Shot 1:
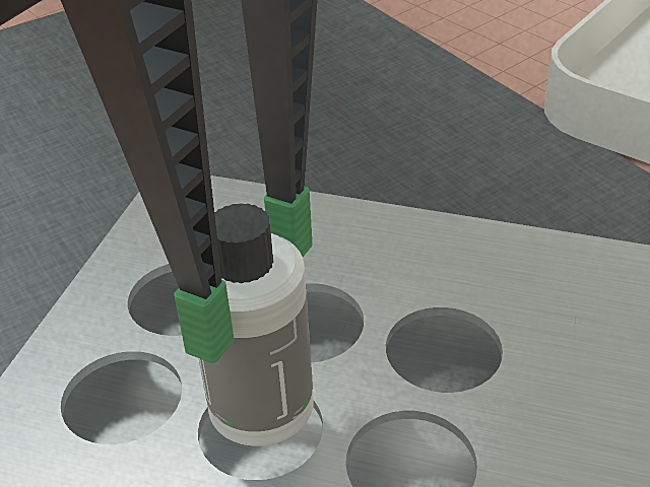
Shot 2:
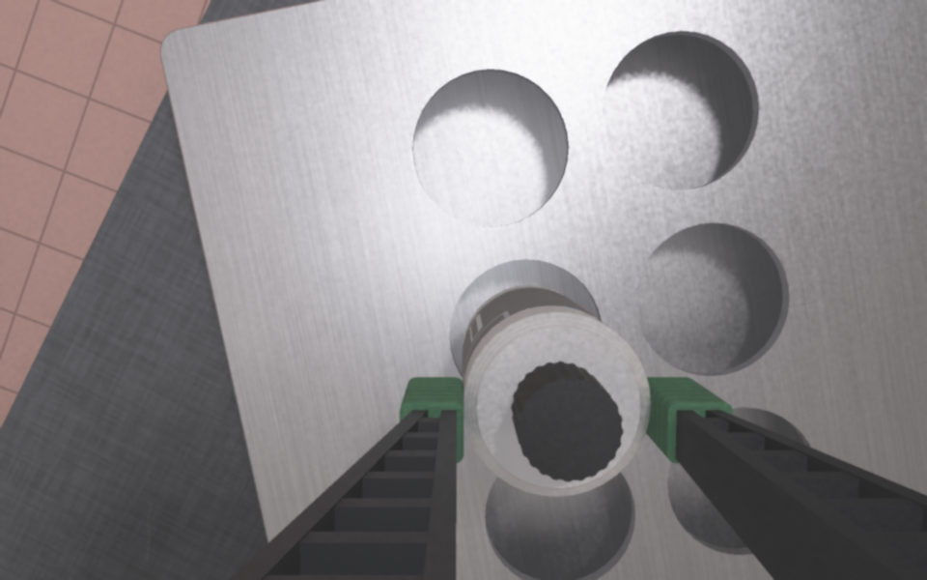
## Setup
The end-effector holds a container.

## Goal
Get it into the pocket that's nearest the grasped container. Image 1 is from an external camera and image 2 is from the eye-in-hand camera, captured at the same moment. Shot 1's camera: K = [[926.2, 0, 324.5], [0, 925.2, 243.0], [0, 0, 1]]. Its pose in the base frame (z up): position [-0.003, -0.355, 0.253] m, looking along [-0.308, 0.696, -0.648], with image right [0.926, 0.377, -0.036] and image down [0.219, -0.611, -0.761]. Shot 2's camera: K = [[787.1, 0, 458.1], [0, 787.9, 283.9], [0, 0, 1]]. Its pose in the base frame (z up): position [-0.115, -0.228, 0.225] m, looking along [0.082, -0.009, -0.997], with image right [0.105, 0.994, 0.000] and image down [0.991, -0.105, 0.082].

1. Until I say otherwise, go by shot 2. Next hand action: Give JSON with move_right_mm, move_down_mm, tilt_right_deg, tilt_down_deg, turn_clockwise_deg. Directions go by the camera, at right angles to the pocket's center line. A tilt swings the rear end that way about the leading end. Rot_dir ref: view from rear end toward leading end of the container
{"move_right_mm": 0.5, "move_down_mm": -1.6, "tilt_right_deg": 0, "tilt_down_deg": 0, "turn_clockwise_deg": 0}
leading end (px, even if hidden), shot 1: (261, 408)
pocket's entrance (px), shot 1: (260, 427)
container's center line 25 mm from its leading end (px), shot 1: (253, 343)
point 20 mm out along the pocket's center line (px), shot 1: (254, 379)
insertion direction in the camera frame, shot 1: [0.04, 0.76, 0.65]
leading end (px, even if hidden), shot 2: (527, 350)
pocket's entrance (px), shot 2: (526, 335)
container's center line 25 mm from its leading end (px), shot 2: (539, 372)
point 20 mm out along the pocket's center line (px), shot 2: (534, 350)
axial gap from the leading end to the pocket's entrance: 10 mm
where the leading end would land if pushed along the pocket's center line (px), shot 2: (524, 342)
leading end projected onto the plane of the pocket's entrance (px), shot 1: (264, 430)

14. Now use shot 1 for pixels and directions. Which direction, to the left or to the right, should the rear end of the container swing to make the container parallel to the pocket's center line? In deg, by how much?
0°
